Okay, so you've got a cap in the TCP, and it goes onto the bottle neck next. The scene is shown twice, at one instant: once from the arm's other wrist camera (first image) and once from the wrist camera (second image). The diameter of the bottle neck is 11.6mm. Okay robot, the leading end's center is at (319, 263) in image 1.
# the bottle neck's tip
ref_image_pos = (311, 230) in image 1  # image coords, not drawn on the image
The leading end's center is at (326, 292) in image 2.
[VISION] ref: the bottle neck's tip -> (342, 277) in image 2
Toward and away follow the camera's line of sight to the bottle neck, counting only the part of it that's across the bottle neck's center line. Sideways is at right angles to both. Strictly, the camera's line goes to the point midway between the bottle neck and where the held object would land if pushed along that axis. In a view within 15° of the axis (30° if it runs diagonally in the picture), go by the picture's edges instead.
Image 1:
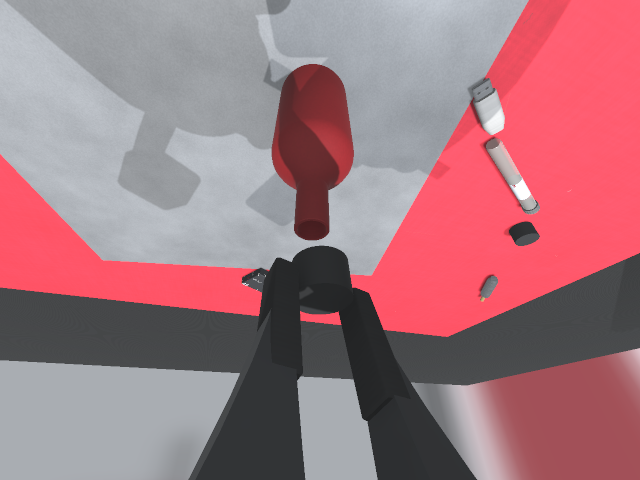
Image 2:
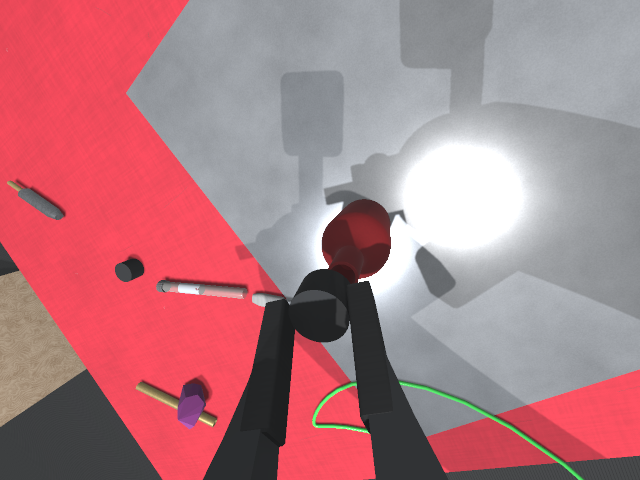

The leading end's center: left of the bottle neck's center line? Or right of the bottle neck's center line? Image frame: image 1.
right
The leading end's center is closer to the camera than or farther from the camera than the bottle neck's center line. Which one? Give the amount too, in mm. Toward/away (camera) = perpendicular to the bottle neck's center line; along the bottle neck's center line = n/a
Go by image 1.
farther, 1.5 mm
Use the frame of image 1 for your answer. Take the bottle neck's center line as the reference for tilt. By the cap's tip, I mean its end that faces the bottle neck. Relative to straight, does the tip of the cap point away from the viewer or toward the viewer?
away
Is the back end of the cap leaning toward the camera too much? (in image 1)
Yes
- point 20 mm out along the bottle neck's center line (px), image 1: (311, 286)
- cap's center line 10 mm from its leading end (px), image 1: (321, 292)
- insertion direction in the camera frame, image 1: [-0.01, -0.80, 0.60]
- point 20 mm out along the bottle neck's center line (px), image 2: (330, 305)
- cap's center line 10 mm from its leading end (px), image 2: (320, 311)
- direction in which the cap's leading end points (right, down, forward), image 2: [0.21, -0.35, 0.91]
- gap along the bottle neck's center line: 11.5 mm
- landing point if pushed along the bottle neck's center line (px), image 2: (333, 278)
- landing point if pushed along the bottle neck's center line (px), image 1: (319, 233)
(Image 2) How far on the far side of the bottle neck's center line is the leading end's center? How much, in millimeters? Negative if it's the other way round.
1.7
